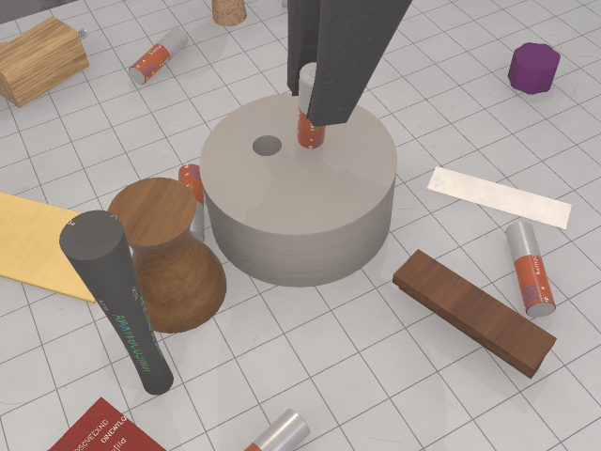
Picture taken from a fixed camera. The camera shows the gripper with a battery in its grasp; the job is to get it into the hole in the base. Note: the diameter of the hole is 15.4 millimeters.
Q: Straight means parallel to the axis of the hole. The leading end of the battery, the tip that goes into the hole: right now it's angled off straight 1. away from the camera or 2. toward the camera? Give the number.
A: 1

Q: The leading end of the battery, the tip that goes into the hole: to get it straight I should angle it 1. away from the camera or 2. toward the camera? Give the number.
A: 2

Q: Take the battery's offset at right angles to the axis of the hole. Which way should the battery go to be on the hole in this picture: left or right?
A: left
